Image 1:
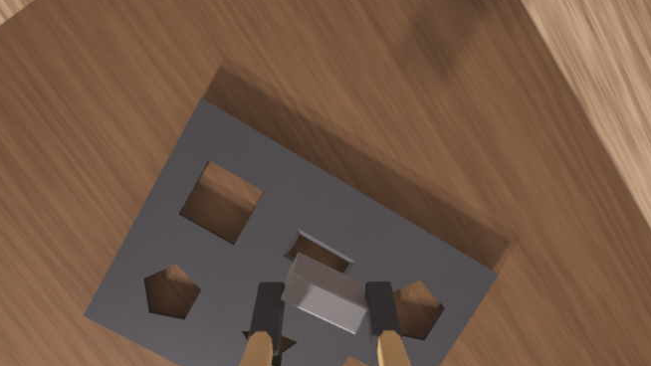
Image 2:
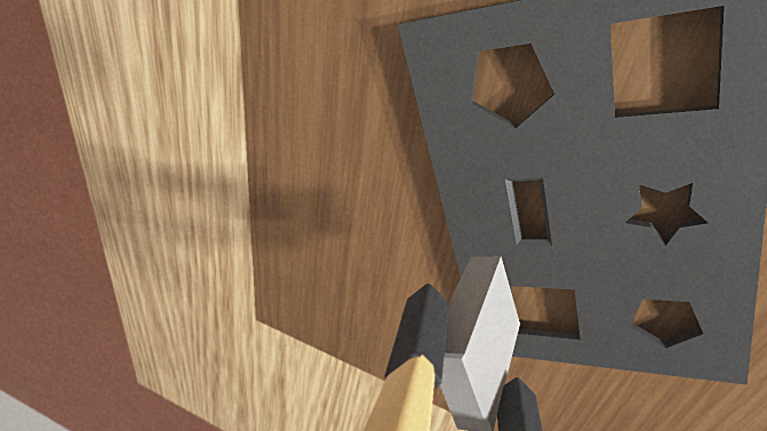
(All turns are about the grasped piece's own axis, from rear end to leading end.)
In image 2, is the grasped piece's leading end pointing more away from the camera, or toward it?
away
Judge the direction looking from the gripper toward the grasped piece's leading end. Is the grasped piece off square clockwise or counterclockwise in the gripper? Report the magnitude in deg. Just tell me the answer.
26 degrees clockwise
